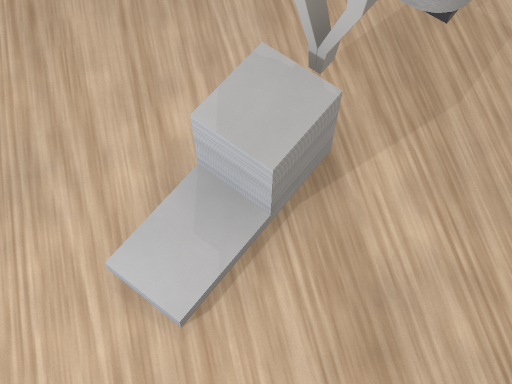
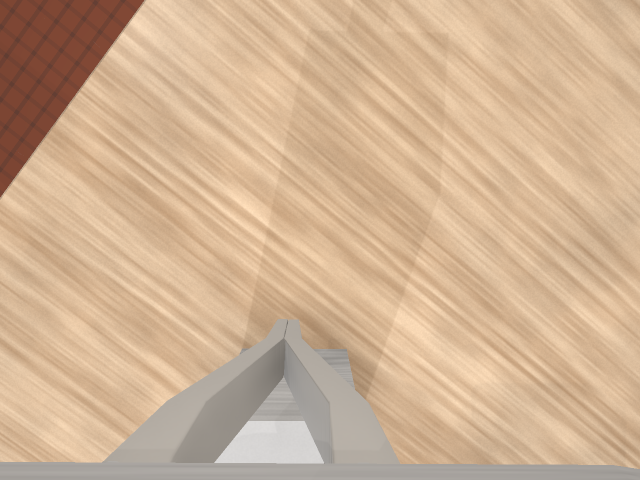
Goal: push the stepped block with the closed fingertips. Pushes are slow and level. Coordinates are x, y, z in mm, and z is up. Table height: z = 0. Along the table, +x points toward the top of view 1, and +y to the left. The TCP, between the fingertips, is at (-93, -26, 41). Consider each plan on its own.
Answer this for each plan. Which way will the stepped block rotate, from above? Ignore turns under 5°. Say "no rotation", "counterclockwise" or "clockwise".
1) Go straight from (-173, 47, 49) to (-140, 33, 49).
clockwise
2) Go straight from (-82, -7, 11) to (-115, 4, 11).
no rotation
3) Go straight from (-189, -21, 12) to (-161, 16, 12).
clockwise
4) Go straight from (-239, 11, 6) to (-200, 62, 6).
clockwise
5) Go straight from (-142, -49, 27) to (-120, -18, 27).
counterclockwise
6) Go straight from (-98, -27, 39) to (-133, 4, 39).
no rotation
